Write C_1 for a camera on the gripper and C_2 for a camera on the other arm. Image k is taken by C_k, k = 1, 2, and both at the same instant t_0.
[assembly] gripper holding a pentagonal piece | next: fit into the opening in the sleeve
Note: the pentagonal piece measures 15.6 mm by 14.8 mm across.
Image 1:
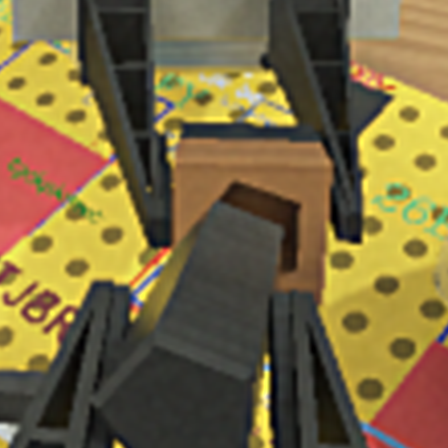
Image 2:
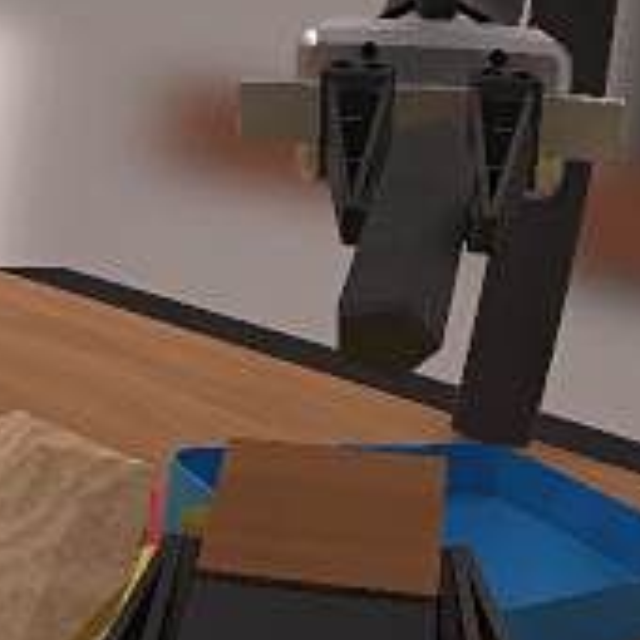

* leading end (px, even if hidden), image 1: x=231, y=255
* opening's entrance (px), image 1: x=250, y=235
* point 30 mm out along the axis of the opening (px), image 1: x=256, y=299
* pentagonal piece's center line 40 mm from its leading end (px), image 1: x=191, y=372
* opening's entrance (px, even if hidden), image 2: x=335, y=507
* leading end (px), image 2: x=382, y=344
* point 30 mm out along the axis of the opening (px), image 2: x=360, y=340
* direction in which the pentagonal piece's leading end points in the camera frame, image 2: [-0.25, 0.70, -0.67]
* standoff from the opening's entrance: 25 mm
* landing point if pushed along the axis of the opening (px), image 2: x=364, y=488
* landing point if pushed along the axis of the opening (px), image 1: x=230, y=208

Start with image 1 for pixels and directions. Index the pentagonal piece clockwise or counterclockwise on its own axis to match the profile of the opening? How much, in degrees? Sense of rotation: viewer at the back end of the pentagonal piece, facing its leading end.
counterclockwise, 2°

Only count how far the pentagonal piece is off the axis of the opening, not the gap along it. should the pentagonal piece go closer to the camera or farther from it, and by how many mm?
farther from the camera, 5 mm

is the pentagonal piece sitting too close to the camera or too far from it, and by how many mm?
too close to the camera, 5 mm

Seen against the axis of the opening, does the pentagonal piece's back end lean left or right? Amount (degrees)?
left, 6°

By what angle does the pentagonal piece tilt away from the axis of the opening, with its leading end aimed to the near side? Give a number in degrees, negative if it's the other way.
-1

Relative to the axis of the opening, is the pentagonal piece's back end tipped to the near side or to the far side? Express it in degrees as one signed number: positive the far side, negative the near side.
-1
